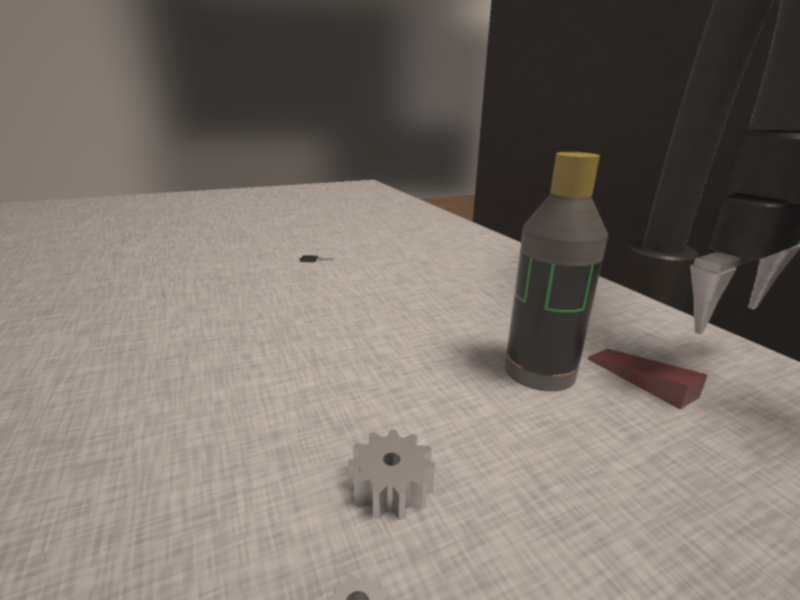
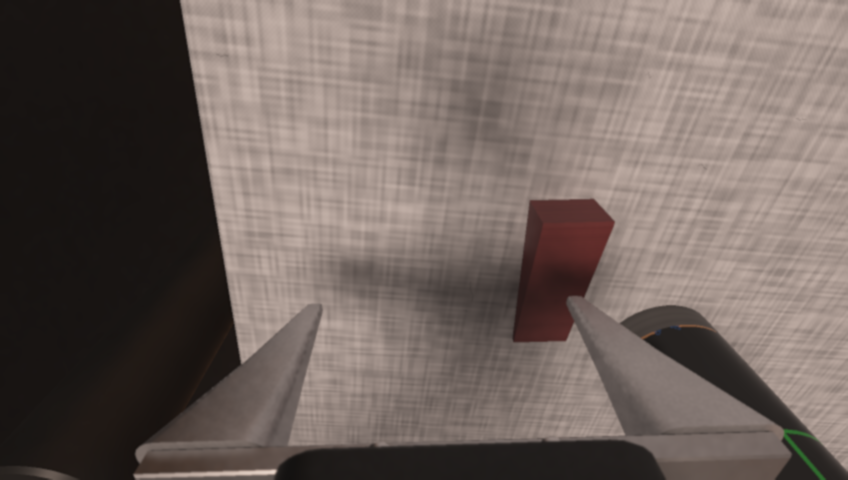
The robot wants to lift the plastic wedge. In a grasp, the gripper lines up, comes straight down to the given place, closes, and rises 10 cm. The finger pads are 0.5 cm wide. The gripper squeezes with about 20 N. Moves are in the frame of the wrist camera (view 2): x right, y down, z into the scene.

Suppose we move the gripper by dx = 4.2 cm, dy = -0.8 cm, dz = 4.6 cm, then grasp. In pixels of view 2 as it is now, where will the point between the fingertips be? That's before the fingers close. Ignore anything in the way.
(530, 271)

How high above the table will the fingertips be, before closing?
1.0 cm

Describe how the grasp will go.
It's held firmly, and lifts cleanly.
